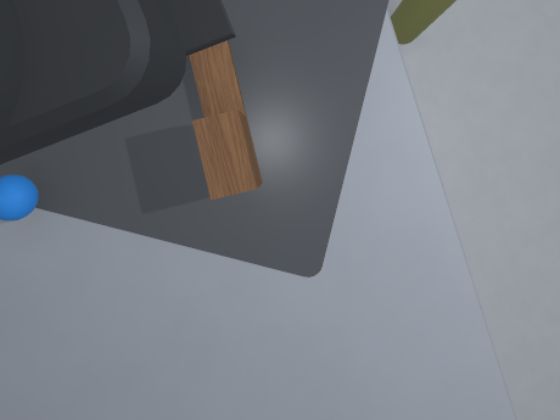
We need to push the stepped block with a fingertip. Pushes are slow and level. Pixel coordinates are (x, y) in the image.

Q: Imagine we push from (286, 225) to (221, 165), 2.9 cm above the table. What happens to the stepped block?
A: It slides, and turns clockwise by about 10° (seen from above).
